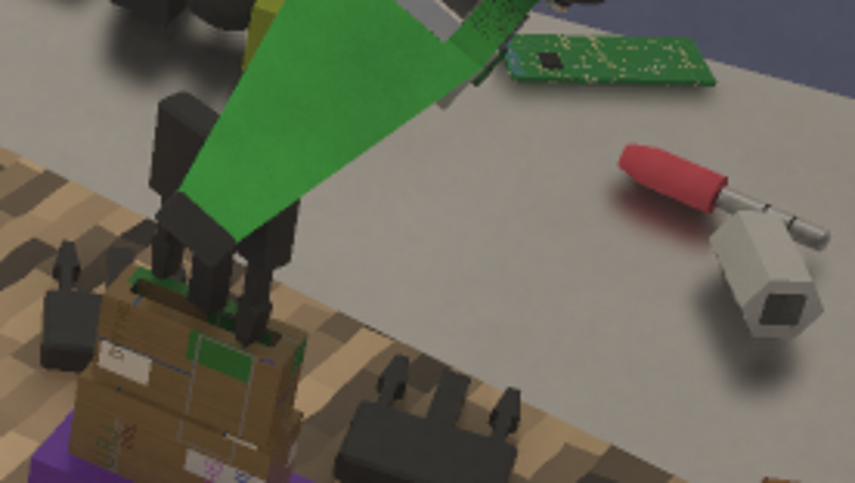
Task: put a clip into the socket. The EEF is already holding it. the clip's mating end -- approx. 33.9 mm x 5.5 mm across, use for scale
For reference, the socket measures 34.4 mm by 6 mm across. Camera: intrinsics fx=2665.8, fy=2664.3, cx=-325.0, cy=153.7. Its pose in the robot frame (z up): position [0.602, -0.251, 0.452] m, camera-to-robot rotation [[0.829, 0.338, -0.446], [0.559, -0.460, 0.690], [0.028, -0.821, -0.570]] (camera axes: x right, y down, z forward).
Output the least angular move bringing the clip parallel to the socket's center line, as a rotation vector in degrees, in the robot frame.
[-2, 1, 0]
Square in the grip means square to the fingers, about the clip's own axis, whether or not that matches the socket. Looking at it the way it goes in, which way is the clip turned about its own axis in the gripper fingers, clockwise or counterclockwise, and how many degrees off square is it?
23° clockwise
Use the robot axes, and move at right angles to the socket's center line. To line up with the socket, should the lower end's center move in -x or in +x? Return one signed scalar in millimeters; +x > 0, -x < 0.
0.8
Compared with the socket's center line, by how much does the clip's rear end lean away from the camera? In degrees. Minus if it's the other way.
-2
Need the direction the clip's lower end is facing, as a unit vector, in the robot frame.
[0.02, 0.04, -1.00]
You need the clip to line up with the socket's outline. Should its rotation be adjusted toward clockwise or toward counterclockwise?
It should be adjusted toward counterclockwise.
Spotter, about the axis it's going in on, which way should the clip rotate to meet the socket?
Counterclockwise
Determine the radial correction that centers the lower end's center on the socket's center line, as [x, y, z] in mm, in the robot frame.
[0.8, -2.3, 0.0]
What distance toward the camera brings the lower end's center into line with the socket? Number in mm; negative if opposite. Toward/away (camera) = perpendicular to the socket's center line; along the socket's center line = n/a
2.5
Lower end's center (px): [206, 304]
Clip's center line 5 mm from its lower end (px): [209, 287]
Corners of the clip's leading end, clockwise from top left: [150, 272], [169, 264], [264, 338], [245, 347]
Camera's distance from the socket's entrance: 59.4 cm
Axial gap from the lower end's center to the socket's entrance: 0.3 mm
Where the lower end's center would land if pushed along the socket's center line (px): [206, 306]
